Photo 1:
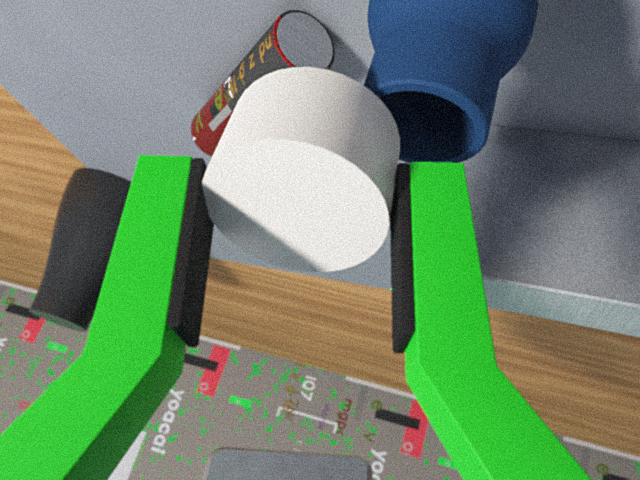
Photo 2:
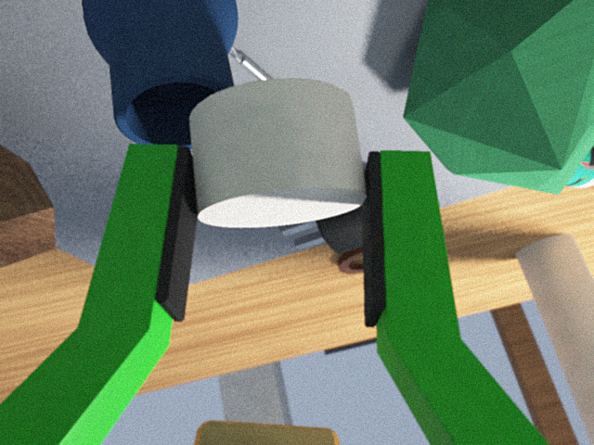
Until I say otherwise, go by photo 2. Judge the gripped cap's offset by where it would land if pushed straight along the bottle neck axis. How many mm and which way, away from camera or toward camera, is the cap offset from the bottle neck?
2.7 mm toward the camera.
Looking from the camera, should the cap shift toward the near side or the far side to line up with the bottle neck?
Far side
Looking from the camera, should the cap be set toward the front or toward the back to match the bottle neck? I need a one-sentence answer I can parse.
It should be set toward the back.
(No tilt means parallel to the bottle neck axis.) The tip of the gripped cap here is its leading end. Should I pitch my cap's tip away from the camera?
Yes.
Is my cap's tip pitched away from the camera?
No.
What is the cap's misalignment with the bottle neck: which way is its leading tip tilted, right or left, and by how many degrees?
Right, 5 degrees
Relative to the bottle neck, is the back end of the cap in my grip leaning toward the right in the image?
No
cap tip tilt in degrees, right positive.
5
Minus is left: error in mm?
15.6 mm
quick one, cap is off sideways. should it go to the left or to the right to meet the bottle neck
to the left
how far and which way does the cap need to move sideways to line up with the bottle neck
15.6 mm left
